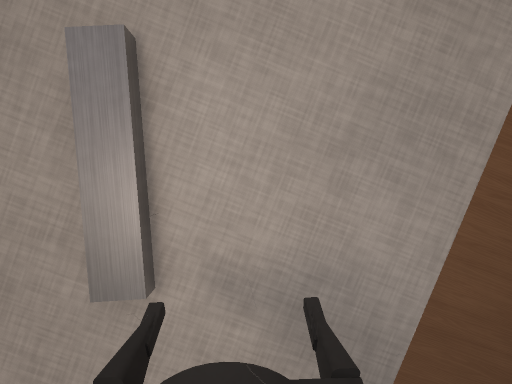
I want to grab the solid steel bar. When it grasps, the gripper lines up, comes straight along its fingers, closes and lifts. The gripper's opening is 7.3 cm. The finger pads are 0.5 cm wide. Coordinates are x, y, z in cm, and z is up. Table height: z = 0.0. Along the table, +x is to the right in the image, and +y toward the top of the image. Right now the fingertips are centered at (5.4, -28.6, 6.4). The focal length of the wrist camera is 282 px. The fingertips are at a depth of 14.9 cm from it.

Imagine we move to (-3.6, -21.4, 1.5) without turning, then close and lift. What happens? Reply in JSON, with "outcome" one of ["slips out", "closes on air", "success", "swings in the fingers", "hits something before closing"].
{"outcome": "success"}

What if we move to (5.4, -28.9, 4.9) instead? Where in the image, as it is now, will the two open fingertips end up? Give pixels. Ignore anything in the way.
(173, 301) and (298, 297)

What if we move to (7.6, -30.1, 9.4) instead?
(196, 375) and (367, 369)

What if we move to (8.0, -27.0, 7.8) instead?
(211, 289) and (363, 284)

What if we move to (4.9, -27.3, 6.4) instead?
(155, 283) and (294, 279)

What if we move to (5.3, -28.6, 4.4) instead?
(174, 291) and (296, 287)

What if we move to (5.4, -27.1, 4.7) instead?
(173, 269) and (298, 265)

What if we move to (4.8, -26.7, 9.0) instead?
(133, 293) and (301, 287)
